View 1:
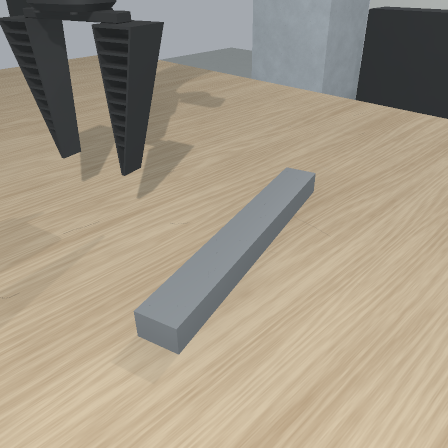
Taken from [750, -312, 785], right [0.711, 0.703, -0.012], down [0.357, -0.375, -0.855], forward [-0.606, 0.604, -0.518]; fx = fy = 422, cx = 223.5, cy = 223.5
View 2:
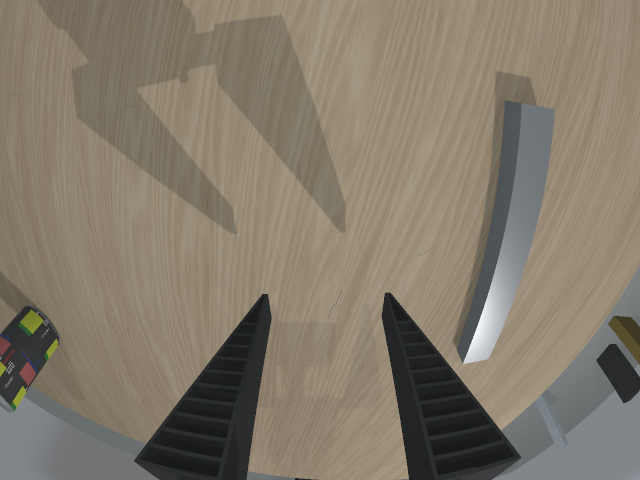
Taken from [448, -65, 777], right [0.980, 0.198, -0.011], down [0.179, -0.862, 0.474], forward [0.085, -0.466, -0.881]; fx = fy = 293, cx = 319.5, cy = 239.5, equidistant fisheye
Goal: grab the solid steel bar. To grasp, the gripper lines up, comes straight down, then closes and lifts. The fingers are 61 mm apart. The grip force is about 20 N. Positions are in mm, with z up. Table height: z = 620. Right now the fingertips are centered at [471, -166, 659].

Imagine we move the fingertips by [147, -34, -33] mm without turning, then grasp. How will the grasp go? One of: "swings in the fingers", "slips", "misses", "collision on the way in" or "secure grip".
swings in the fingers

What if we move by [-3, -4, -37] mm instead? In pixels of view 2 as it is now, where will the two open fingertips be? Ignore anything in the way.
[273, 271] and [367, 270]

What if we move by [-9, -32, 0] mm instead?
[250, 341] and [351, 341]

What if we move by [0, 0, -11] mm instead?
[272, 293] and [379, 291]

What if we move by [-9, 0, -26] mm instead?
[261, 275] and [362, 275]

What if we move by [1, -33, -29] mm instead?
[272, 313] and [362, 312]

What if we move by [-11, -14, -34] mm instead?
[259, 285] and [351, 284]
